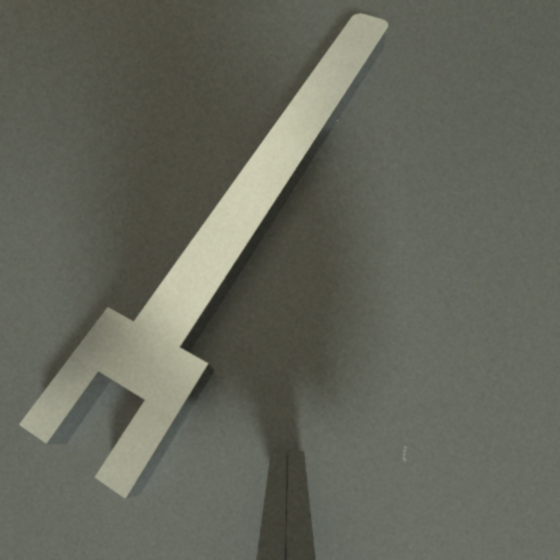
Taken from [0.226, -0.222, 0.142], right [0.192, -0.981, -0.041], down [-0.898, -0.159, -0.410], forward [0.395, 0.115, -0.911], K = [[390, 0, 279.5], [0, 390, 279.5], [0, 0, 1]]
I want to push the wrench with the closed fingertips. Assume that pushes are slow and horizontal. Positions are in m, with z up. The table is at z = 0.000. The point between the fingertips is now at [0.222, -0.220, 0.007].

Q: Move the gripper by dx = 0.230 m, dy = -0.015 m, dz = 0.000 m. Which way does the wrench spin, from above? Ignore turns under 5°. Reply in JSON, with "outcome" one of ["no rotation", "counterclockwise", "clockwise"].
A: {"outcome": "no rotation"}
